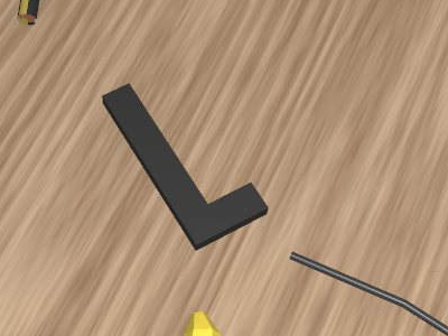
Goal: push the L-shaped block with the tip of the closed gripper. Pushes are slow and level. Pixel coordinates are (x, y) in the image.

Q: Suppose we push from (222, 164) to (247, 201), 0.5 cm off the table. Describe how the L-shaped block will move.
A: It slides, and turns clockwise by about 10° (seen from above).
